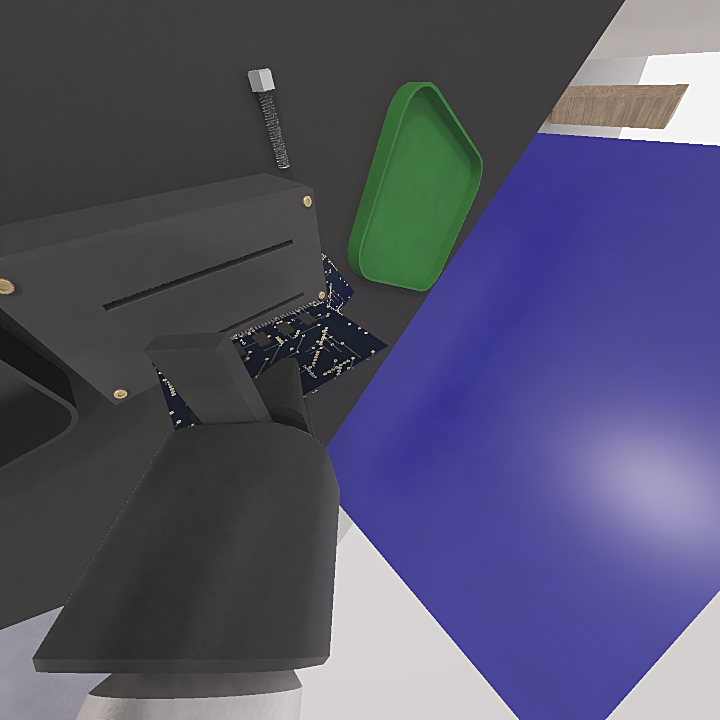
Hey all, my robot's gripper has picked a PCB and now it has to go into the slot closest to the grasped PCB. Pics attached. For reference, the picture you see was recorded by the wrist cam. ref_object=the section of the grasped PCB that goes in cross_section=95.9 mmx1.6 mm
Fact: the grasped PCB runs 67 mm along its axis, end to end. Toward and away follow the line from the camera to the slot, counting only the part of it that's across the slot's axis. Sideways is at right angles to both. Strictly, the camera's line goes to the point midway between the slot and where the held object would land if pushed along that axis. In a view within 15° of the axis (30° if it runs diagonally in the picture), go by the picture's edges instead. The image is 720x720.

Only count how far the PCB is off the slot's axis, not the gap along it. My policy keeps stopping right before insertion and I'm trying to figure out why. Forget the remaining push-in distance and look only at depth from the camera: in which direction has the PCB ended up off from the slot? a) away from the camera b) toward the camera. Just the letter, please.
b
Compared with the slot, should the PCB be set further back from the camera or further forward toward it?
Further back
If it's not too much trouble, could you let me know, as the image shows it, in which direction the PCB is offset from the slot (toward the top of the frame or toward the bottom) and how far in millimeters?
Toward the top of the frame, 1.5 mm
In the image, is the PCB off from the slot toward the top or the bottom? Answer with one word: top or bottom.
top
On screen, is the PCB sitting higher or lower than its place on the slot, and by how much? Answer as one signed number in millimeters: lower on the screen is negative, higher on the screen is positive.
+1.5 mm
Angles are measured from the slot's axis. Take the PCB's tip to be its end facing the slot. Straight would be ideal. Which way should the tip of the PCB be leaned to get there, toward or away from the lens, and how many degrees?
Toward the lens, 6°
